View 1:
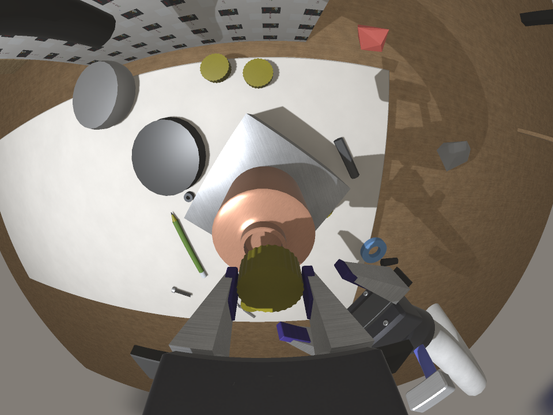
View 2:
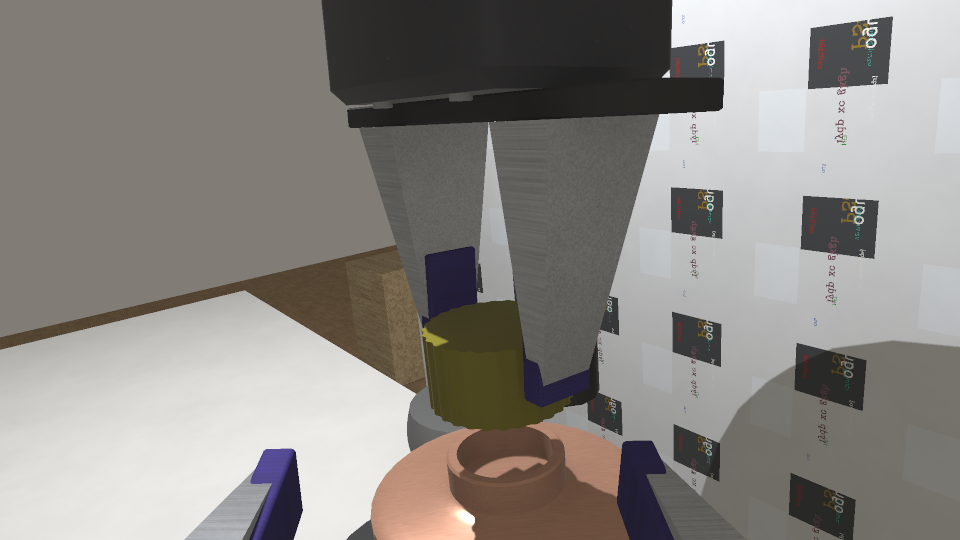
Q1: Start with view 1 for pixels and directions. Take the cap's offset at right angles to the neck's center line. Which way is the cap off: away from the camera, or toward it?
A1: away
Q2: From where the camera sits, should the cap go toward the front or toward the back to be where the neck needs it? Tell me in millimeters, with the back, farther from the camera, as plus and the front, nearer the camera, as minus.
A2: -2.8 mm
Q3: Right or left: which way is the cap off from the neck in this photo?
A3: It's off to the right.
